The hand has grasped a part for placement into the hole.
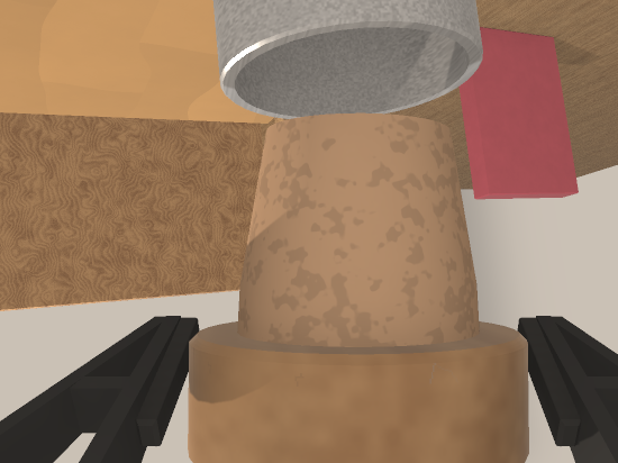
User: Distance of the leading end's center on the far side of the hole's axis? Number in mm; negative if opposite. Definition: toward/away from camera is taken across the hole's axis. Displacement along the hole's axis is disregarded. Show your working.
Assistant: Leading end at (358, 133), hole at (352, 80)
Gap along the axis ≈ 7.8 mm
Pushed straight in, it lands at (352, 80)
Its miss has a component of 0.4 px farther from the camera
Scale that way ≈ 2.51 px/mm
Offset = 0.4 / 2.51 = 0.2 mm
Final answer: 0.2
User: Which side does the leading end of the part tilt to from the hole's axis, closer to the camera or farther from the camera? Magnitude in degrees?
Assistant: 5 degrees closer
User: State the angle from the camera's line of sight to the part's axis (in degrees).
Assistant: 79
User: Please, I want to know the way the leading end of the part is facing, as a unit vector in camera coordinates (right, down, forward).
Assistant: [0.00, -1.00, 0.05]
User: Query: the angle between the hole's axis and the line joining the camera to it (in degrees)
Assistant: 69
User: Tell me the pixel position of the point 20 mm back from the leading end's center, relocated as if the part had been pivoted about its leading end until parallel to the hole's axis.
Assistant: (374, 273)
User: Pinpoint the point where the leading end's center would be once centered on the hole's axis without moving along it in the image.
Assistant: (358, 133)
